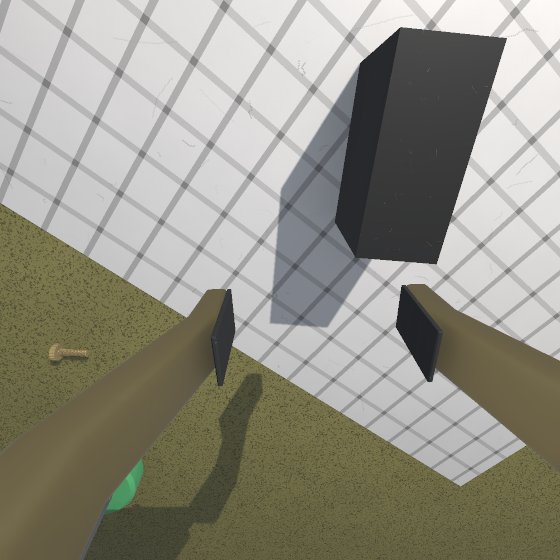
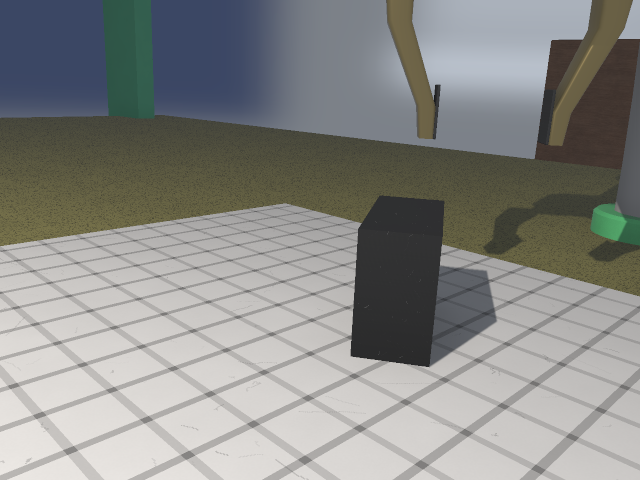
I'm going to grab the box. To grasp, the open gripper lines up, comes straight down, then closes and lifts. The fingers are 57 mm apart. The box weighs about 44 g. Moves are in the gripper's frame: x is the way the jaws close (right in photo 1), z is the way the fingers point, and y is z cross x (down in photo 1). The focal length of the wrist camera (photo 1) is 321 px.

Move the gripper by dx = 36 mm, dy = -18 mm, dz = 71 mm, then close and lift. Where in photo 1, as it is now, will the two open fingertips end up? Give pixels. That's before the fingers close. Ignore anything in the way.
[316, 210] and [426, 206]

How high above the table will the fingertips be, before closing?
23 mm

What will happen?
It's held firmly, and lifts cleanly.

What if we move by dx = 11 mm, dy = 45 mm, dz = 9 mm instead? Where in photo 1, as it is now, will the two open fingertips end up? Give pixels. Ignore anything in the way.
[271, 389] and [404, 387]

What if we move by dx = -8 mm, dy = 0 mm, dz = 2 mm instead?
[212, 307] and [374, 303]

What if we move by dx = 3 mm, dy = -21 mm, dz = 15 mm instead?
[241, 237] and [399, 233]

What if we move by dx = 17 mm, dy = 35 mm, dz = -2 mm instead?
[285, 391] and [433, 388]

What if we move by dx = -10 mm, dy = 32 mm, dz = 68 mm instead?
[238, 300] and [336, 297]

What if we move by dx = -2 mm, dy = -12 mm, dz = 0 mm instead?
[222, 279] and [394, 275]

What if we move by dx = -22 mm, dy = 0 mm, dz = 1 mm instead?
[170, 309] and [332, 305]

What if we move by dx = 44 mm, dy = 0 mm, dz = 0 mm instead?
[361, 307] and [528, 303]
